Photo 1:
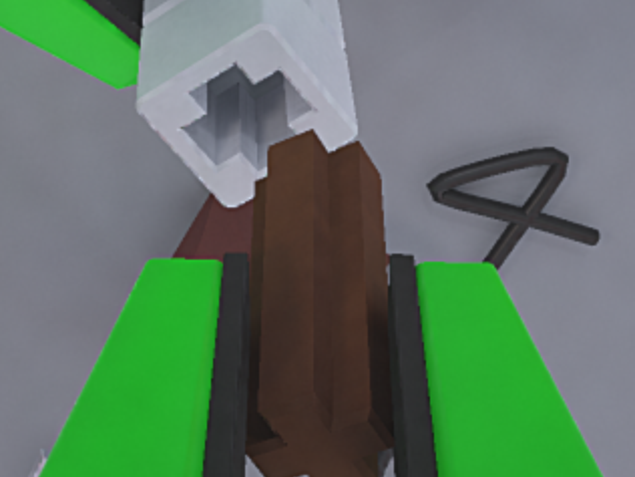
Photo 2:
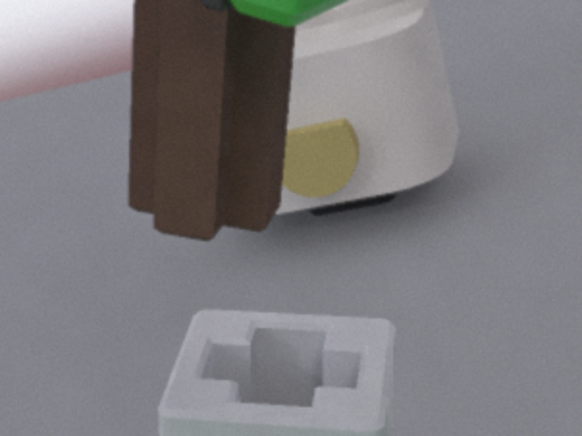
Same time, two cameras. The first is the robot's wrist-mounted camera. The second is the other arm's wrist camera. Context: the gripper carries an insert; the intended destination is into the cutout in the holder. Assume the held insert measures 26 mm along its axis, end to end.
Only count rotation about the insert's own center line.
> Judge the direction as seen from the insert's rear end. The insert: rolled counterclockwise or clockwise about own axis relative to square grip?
counterclockwise
